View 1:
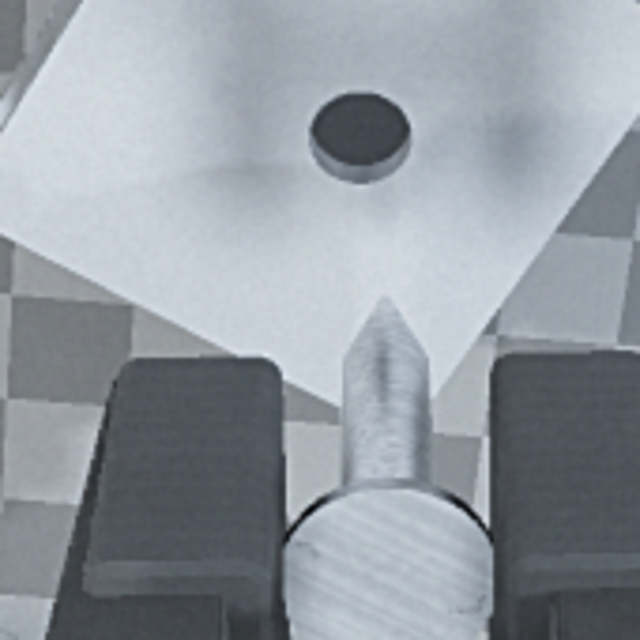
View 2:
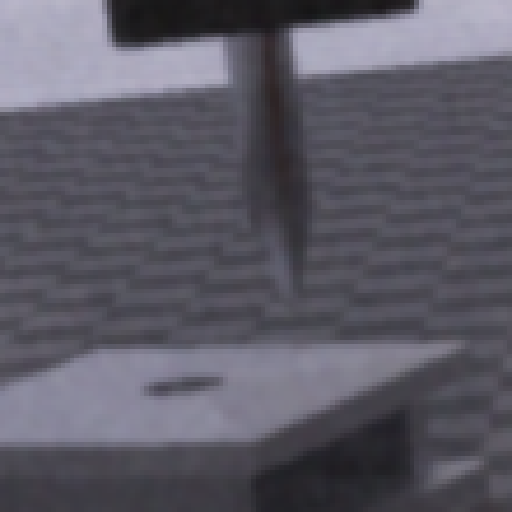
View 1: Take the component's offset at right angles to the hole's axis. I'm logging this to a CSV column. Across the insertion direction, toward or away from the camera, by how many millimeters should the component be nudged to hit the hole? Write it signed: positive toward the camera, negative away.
8.9
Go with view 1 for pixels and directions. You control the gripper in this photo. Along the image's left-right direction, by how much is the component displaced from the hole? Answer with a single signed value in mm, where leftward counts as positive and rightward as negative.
-1.5 mm
